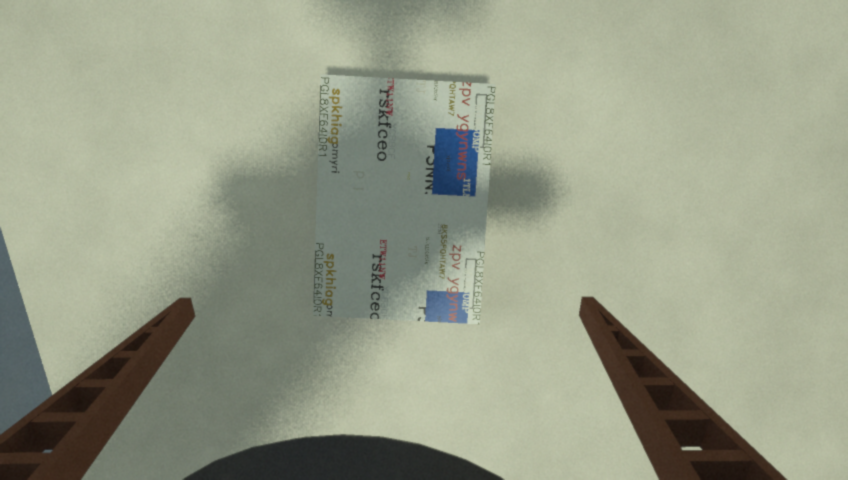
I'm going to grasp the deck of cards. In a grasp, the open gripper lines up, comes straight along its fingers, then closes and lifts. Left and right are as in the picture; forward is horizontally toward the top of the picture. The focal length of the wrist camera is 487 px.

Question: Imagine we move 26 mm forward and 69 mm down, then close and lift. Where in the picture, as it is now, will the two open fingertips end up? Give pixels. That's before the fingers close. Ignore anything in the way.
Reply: (268, 206) and (528, 205)

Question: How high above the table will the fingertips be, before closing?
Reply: 14 mm

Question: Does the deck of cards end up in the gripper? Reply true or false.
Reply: true

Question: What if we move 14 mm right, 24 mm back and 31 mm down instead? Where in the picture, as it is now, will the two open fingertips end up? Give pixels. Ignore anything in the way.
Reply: (279, 354) and (591, 353)

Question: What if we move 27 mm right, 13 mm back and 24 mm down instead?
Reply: (310, 327) and (636, 326)

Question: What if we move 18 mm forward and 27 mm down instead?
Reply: (229, 235) and (555, 234)

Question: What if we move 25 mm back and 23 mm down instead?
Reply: (229, 363) and (555, 362)

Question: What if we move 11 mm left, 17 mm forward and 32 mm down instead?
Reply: (203, 235) and (521, 234)

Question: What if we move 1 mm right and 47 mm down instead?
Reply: (254, 277) and (543, 276)

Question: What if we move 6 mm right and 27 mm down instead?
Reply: (247, 287) and (570, 287)
